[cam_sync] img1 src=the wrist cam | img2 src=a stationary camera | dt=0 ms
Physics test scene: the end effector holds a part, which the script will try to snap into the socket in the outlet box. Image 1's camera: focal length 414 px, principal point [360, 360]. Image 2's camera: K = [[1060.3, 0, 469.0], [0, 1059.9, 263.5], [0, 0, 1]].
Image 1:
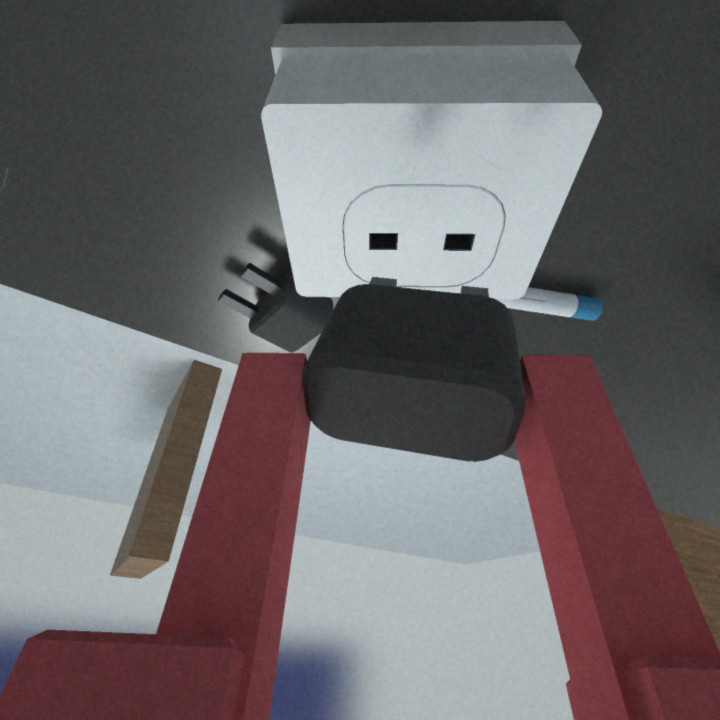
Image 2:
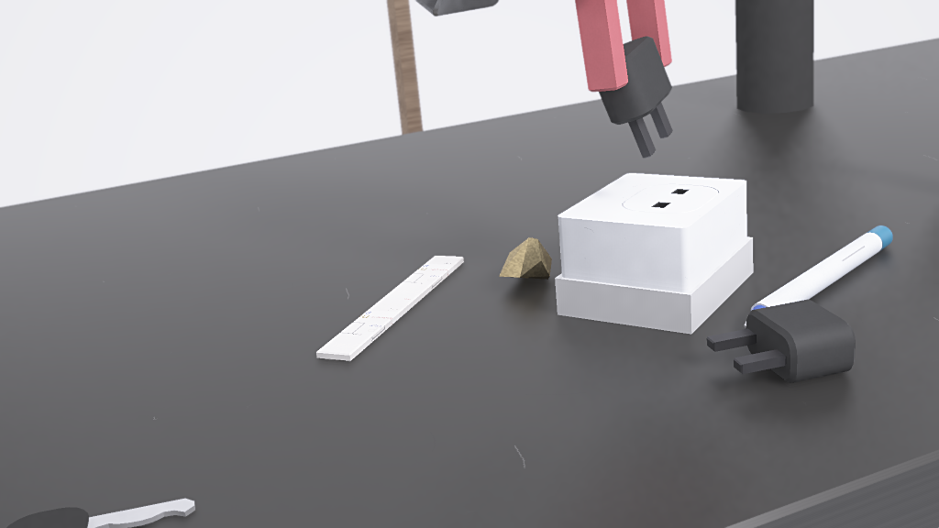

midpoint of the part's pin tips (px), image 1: [428, 288]
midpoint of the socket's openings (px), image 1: [421, 242]
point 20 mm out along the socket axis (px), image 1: [424, 291]
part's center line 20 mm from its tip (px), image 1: [420, 333]
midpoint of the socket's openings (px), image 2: [670, 198]
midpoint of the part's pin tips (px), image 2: [658, 145]
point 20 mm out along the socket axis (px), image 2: [669, 154]
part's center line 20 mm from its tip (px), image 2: [641, 104]
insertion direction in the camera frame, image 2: [0.09, 0.94, 0.32]
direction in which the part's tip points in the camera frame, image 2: [0.42, 0.86, 0.29]
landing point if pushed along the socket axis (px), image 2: [660, 197]
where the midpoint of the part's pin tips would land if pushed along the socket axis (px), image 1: [423, 227]

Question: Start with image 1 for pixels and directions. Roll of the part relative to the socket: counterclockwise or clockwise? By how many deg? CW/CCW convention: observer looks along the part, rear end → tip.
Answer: 1 degree counterclockwise

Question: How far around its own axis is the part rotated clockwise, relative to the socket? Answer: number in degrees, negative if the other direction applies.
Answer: -1

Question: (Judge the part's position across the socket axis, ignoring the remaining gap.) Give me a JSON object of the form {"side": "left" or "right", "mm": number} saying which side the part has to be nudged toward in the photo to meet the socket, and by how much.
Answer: {"side": "left", "mm": 1}

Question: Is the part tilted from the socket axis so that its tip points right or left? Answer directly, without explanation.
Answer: right

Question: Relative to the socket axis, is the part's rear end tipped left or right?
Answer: left

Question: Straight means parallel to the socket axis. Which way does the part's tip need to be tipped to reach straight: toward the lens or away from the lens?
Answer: Toward the lens, by 18°.

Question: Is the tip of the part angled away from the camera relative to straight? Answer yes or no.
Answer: yes

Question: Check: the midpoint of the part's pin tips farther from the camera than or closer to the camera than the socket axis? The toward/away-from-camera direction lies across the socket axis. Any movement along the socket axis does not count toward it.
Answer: closer

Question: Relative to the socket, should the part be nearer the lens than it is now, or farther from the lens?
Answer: Farther
